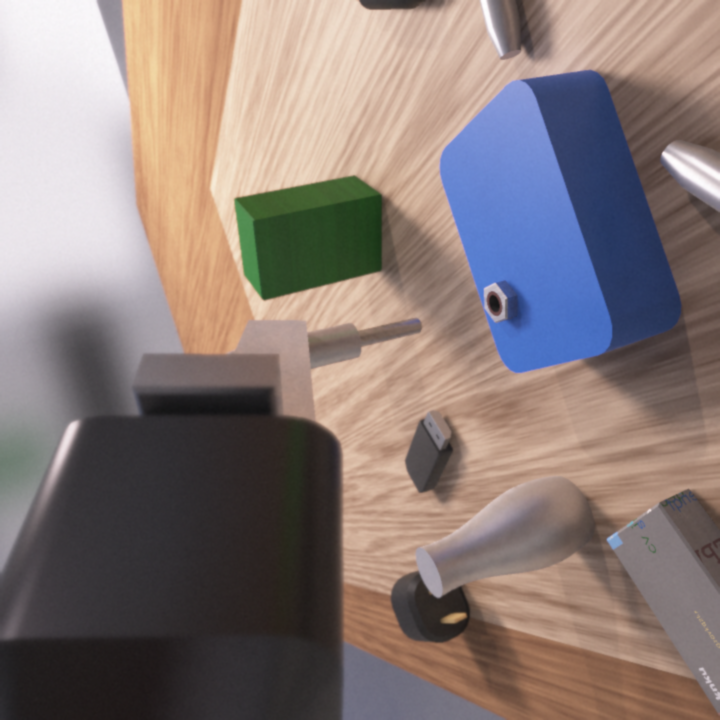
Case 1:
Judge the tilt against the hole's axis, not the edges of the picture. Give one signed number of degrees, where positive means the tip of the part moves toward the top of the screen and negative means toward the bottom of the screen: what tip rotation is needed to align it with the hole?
3

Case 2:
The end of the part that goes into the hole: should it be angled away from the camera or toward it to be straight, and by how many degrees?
Toward the camera, 2°
